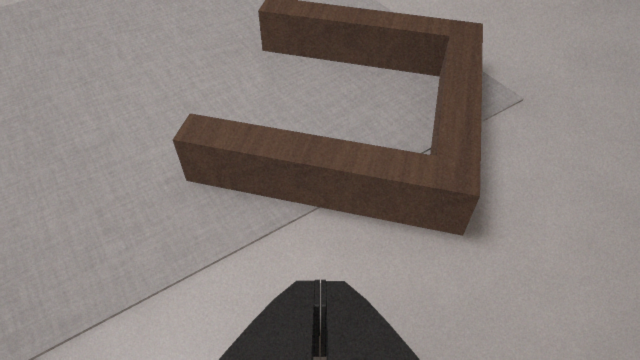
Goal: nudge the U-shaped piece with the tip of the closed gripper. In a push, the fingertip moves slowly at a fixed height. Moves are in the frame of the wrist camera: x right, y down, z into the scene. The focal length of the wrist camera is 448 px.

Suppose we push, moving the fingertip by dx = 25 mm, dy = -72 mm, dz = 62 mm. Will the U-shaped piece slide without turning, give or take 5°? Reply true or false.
true

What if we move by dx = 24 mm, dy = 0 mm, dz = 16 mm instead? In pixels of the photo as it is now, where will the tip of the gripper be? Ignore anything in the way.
(385, 290)
